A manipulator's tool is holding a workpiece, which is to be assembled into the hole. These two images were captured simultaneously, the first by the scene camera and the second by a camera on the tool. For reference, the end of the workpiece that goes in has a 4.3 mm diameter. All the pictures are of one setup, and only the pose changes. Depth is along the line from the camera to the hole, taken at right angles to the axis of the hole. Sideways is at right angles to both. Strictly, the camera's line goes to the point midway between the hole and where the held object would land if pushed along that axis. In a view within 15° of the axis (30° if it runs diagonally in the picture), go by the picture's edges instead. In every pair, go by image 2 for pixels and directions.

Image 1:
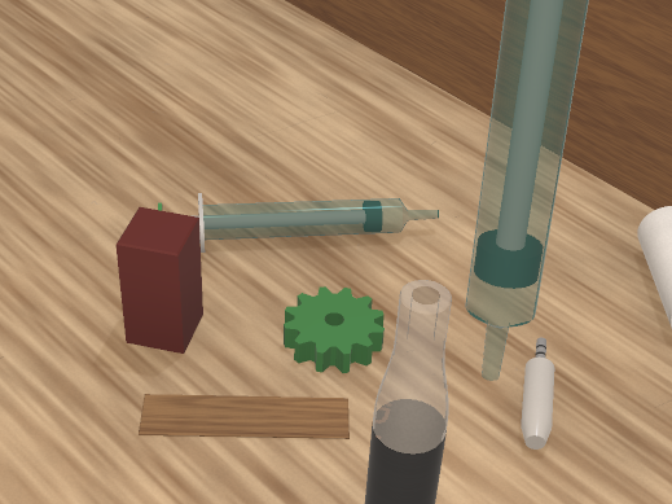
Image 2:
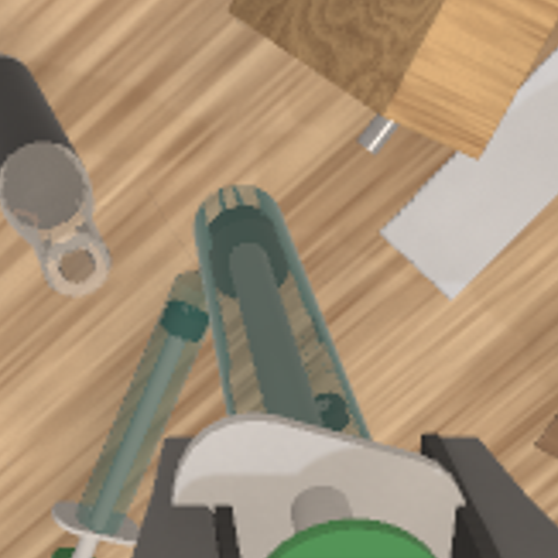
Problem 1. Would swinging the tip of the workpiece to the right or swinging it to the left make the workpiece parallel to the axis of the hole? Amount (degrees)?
left, 11°
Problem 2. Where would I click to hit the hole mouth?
(77, 266)
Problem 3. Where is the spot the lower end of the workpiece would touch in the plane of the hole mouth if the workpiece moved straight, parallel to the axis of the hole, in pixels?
(228, 194)
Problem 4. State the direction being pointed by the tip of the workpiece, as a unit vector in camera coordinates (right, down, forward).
[0.00, -0.39, 0.92]

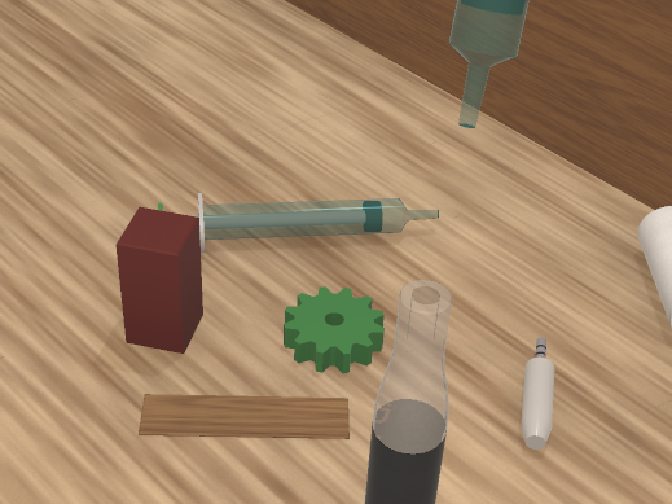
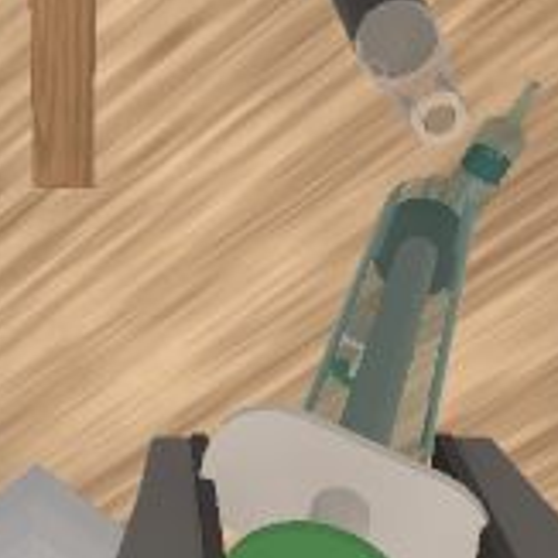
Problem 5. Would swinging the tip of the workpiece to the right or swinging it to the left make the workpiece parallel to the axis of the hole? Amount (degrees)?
left, 12°
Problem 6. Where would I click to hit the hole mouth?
(439, 120)
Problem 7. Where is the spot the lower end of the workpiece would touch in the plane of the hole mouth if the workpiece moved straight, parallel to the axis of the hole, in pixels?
(392, 92)
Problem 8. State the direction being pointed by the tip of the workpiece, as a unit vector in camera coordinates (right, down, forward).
[0.32, -0.40, 0.86]

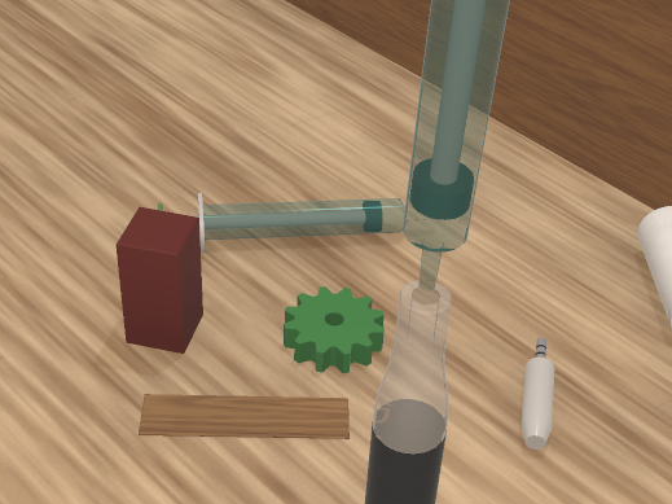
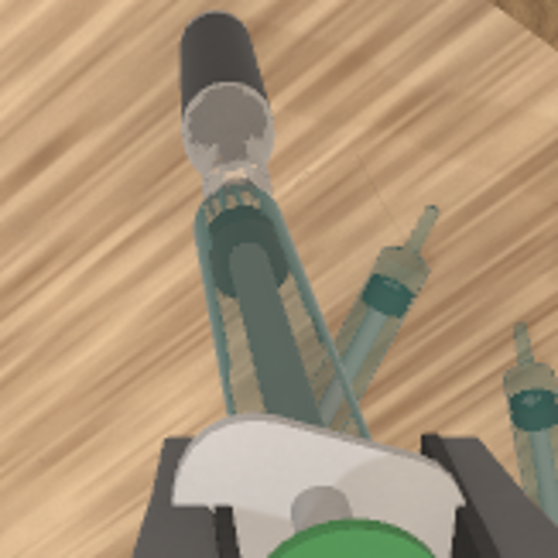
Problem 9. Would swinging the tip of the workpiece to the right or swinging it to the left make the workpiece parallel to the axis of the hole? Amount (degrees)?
right, 3°
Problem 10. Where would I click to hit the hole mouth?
(237, 194)
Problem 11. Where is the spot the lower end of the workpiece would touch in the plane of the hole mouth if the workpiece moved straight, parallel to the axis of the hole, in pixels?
(228, 192)
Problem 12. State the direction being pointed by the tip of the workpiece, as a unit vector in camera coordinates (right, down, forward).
[0.00, -0.39, 0.92]

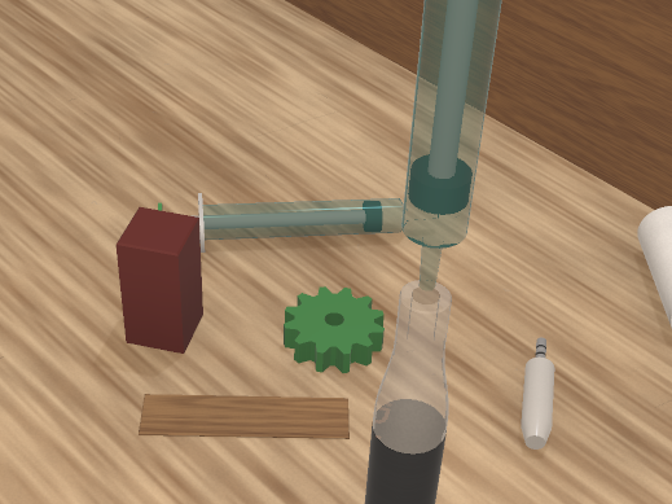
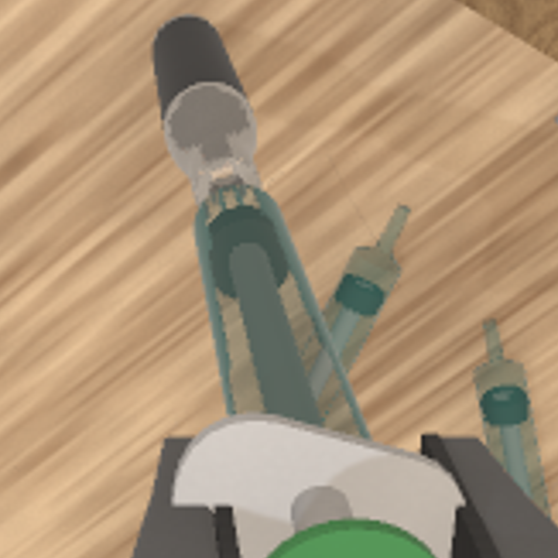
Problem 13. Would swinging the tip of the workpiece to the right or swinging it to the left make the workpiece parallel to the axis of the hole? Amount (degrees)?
0°
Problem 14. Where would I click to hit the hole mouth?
(227, 190)
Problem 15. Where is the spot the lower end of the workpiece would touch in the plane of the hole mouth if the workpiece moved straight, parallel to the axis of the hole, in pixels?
(227, 190)
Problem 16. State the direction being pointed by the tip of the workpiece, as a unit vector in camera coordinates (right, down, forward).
[0.00, -0.39, 0.92]
